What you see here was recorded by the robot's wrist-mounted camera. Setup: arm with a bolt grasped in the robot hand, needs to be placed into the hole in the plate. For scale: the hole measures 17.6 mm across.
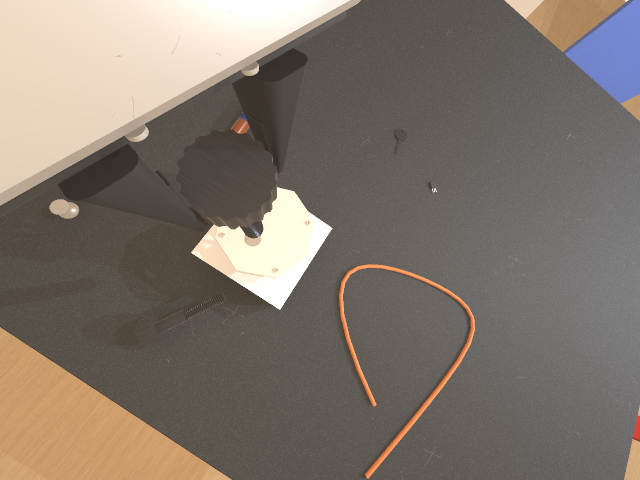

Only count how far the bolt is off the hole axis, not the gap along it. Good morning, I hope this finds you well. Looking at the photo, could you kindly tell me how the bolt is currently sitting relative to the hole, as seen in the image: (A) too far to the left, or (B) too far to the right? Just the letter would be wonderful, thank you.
B
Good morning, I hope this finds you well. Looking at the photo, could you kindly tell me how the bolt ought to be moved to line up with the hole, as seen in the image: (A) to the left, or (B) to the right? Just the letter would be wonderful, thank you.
A
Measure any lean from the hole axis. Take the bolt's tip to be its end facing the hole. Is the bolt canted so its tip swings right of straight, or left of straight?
Right
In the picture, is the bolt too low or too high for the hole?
It's too low in the picture.
